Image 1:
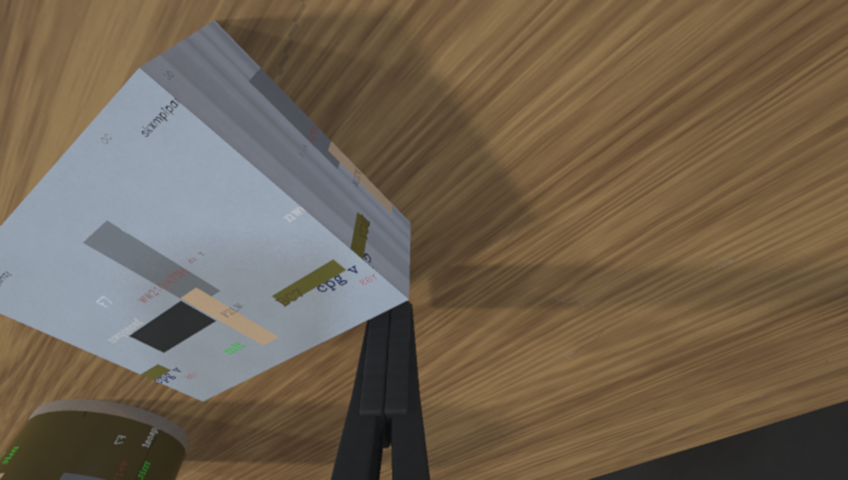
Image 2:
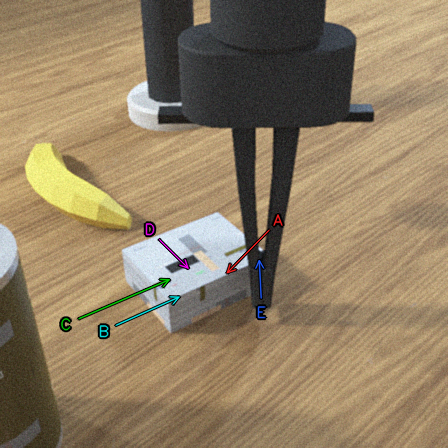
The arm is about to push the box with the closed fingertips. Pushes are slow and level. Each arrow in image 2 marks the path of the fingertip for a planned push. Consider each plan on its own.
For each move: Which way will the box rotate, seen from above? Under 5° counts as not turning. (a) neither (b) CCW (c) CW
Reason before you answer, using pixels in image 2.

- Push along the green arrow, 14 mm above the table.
Center of mass: [195, 268]
Path: [78, 318] to [168, 279]
The line of the push goes through the center of mass.
That leaves almost no lever to turn it.
Answer: a

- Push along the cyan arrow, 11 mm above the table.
Center of mass: [195, 268]
Path: [115, 325] to [178, 297]
Looking along the push, its line passes 15 mm right of the center of mass.
Pushing on the right turns it counterclockwise.
Answer: b
